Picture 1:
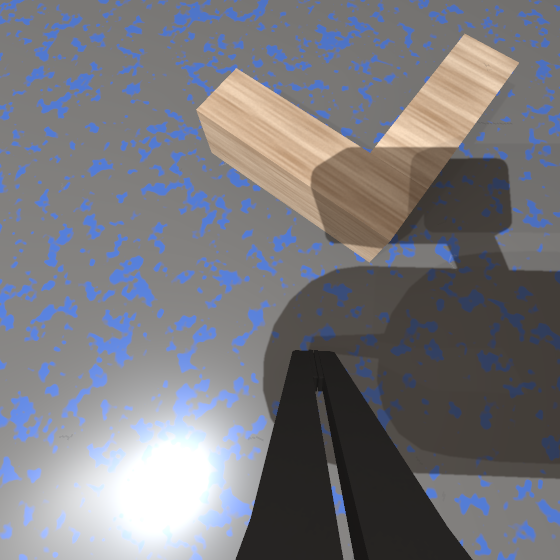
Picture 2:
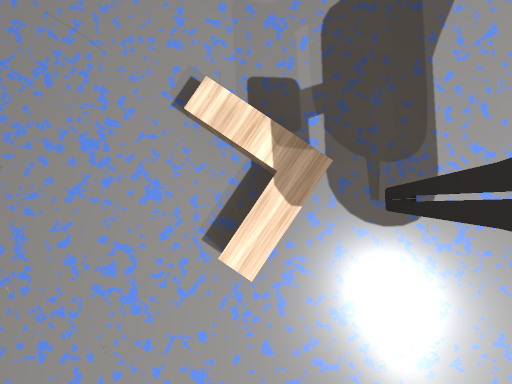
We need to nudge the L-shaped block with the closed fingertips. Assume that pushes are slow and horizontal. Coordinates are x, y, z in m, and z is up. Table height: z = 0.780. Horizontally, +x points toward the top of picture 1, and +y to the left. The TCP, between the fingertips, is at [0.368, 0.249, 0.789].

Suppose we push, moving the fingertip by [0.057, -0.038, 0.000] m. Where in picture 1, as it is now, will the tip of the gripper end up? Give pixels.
[408, 201]

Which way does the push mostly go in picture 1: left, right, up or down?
up

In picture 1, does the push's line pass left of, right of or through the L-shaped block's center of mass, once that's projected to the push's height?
Right of it

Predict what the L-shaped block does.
It slides, and turns counterclockwise by about 20° (seen from above).

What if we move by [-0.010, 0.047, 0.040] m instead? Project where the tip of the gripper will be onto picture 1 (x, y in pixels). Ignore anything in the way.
[105, 411]

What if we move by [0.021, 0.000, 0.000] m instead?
[311, 294]

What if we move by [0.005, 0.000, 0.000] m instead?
[312, 341]

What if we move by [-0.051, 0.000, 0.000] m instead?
[316, 529]
